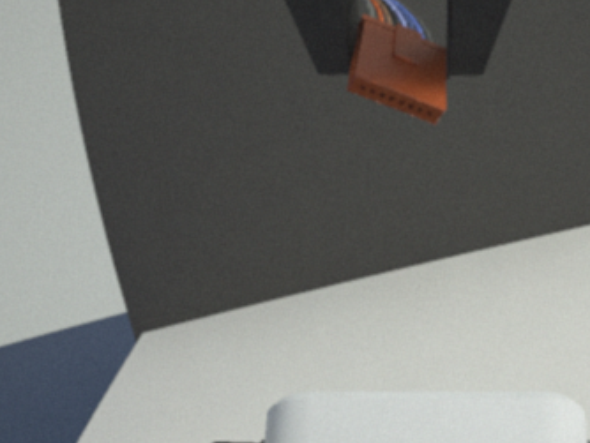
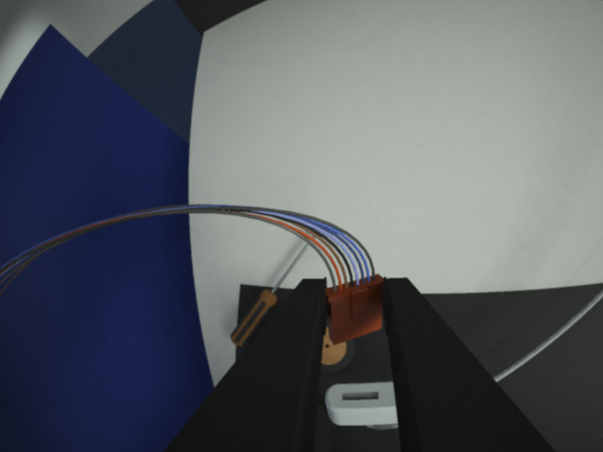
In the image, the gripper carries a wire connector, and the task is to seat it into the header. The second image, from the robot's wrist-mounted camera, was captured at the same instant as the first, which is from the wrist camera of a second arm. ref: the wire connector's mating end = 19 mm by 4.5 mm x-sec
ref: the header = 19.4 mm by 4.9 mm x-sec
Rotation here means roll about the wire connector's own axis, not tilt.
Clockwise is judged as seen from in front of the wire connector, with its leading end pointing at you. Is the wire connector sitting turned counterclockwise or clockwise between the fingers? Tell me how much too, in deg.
clockwise, 26.5°
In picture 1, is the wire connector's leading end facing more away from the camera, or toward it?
toward
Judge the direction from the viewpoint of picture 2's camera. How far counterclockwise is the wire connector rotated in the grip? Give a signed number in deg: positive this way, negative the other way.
26.5
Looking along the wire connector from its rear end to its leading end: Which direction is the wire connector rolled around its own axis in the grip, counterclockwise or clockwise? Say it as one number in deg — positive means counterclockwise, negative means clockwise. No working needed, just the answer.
26.5
